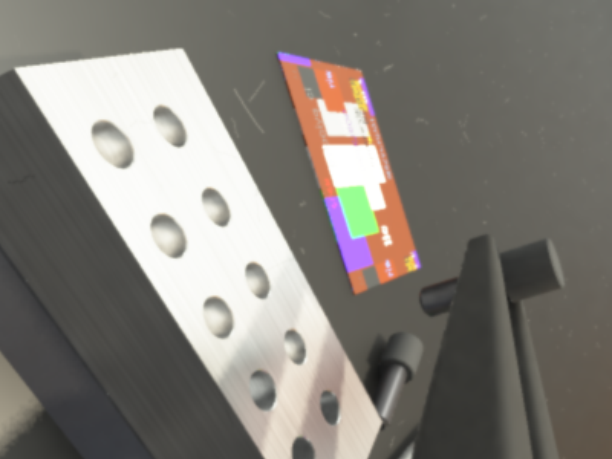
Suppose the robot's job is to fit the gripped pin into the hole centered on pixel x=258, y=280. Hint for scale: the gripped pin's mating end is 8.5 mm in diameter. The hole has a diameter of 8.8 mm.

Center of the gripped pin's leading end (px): [423, 303]
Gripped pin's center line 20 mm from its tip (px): [492, 282]
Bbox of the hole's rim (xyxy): [245, 262, 270, 298]
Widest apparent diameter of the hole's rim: 39 px
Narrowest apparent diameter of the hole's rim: 22 px
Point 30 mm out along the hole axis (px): [375, 240]
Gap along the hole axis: 25 mm
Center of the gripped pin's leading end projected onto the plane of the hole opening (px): [344, 328]

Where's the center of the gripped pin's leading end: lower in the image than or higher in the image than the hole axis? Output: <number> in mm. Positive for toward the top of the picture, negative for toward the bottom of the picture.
-18

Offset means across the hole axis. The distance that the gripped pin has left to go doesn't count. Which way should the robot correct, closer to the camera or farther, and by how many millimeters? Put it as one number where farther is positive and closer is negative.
-32 mm
